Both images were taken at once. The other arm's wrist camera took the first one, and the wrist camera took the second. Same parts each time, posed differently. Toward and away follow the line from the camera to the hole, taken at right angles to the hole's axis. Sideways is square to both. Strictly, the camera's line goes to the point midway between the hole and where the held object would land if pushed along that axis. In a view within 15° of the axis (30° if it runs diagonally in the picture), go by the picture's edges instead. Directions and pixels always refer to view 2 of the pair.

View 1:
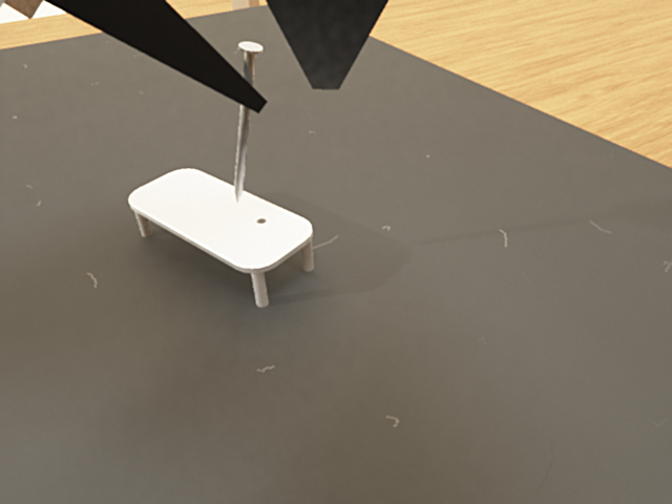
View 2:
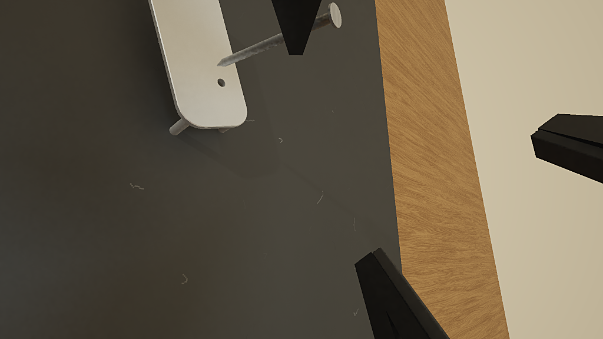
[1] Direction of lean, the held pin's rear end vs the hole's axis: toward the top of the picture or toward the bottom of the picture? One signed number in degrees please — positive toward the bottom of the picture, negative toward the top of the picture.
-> +12.7
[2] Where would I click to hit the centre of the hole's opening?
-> [221, 82]
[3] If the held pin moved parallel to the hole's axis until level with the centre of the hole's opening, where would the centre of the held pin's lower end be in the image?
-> [203, 78]
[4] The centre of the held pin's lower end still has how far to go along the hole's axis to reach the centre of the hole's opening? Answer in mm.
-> 14 mm

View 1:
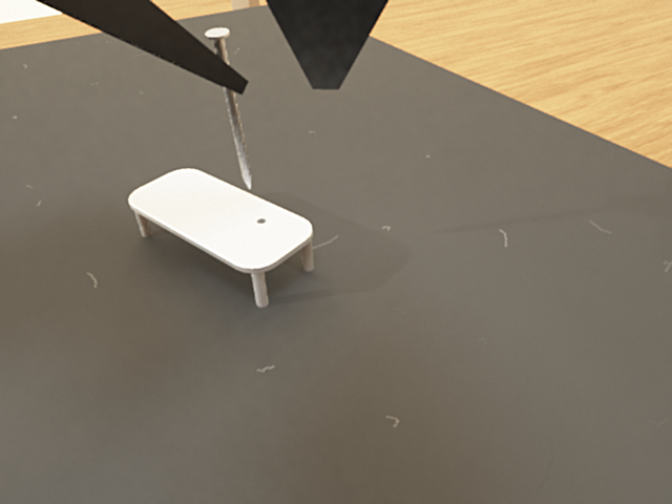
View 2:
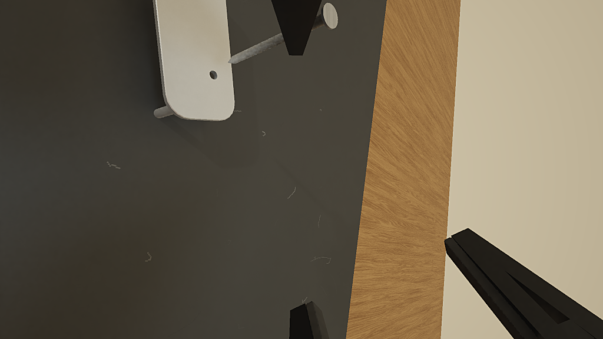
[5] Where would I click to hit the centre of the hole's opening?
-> [213, 74]
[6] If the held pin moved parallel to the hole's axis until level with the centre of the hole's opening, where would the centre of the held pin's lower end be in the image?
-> [209, 70]
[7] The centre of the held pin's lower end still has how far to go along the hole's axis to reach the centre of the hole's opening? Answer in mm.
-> 17 mm

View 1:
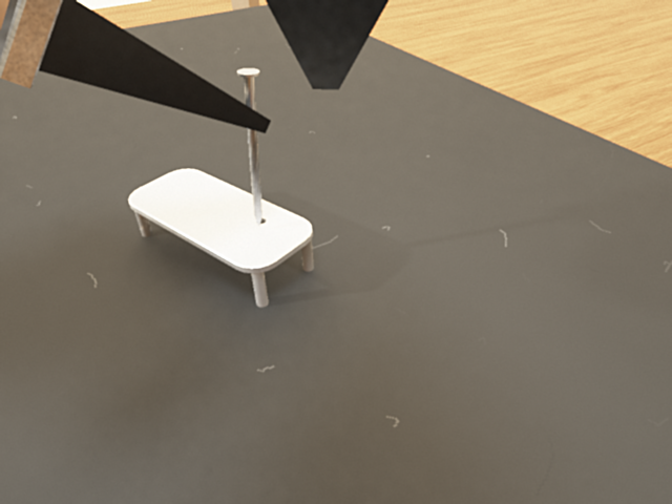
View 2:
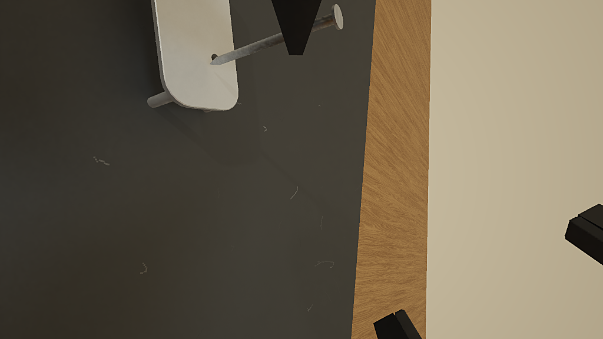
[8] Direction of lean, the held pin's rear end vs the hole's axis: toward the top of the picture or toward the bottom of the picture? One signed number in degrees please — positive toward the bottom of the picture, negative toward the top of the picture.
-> +2.4
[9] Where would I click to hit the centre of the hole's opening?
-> [215, 58]
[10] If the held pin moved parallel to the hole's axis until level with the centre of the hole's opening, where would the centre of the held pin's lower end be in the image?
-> [207, 65]
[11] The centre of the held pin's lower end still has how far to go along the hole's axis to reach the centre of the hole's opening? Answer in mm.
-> 2 mm

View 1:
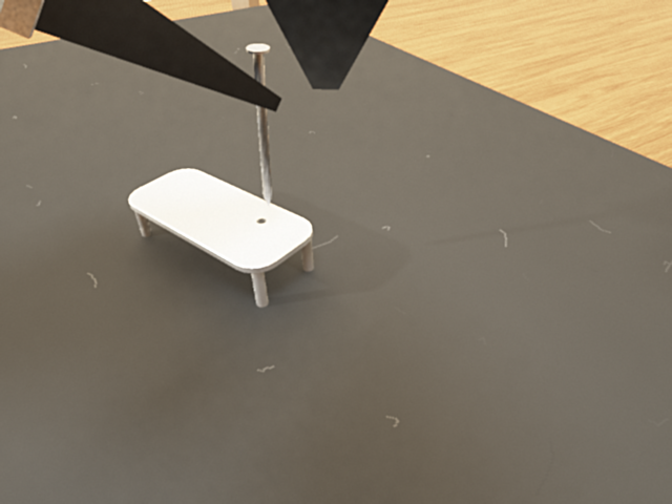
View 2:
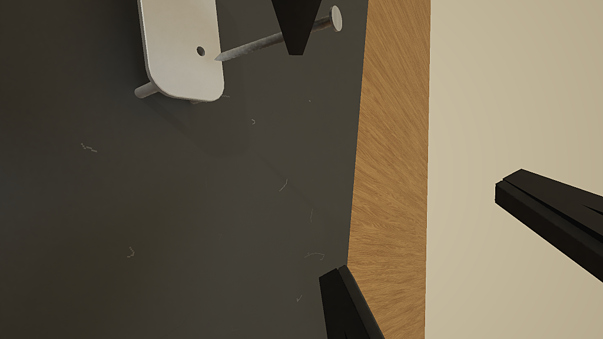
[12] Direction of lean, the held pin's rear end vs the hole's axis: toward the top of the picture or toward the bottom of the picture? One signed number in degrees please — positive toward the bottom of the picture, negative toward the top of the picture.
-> +3.3
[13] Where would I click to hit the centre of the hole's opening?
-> [200, 51]
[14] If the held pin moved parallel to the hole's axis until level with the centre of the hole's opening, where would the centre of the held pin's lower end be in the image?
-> [200, 66]
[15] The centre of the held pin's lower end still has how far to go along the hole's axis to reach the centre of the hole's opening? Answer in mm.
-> 12 mm
